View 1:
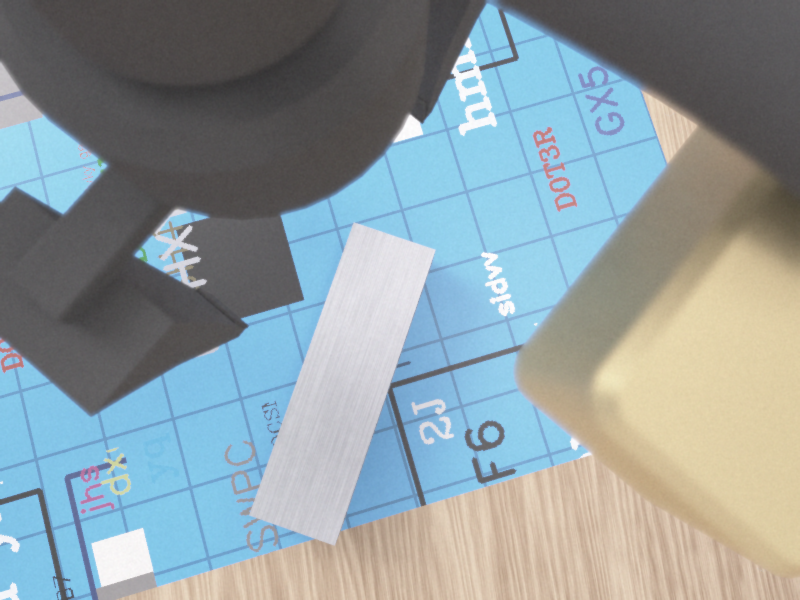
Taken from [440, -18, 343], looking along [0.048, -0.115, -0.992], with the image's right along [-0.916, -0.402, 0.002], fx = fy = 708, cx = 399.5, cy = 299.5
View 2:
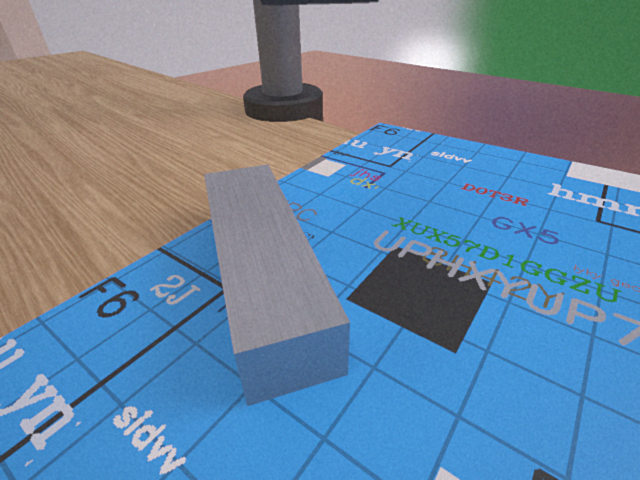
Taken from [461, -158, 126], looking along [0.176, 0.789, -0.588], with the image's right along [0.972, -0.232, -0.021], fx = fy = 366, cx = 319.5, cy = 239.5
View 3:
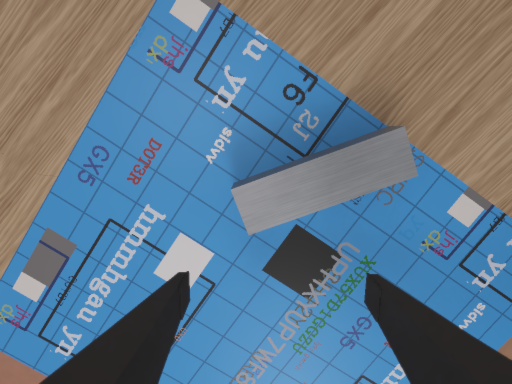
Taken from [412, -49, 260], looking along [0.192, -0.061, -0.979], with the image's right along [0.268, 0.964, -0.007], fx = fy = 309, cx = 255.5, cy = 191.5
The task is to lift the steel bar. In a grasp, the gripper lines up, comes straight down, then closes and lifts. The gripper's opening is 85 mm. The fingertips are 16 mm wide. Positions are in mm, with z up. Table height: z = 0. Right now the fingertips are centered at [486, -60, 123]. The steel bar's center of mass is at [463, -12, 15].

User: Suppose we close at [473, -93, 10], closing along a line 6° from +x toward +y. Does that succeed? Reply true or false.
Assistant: false
